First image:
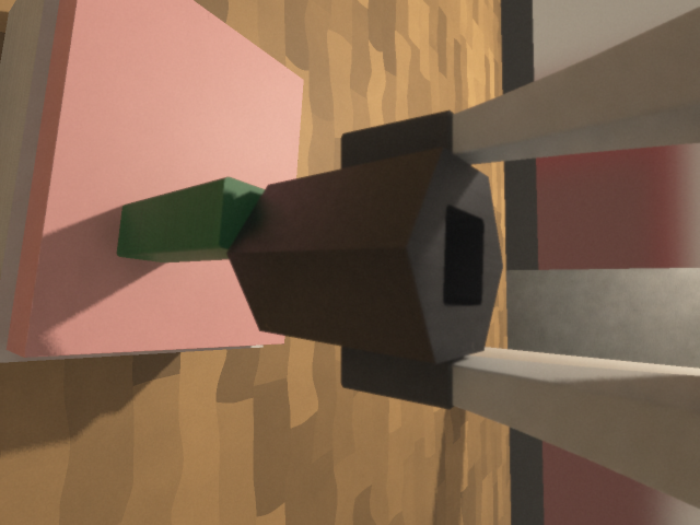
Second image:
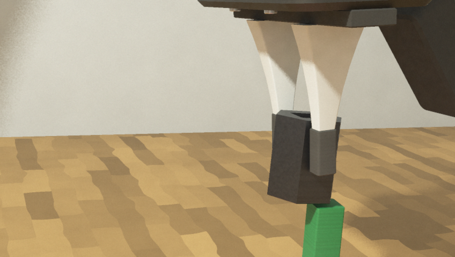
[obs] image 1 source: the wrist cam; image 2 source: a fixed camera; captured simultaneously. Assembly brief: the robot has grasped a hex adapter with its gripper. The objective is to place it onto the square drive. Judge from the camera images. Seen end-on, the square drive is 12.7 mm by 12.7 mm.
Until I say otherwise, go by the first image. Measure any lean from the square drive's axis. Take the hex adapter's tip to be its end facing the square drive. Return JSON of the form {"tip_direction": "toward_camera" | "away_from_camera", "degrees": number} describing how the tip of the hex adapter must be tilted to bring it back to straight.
{"tip_direction": "toward_camera", "degrees": 3}
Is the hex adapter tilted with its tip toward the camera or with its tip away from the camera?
It's tilted 3° with its tip away from the camera.
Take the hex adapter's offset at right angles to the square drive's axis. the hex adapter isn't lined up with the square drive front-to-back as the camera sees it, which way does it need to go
forward, toward the camera
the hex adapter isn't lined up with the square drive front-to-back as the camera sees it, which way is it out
back, away from the camera
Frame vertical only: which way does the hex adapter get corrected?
Toward the top
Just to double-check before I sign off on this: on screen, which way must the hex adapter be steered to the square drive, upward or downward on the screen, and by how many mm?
Upward, 8.6 mm
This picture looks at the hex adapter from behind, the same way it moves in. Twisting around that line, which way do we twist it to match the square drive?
Clockwise.
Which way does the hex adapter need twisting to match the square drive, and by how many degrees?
Clockwise, 3°
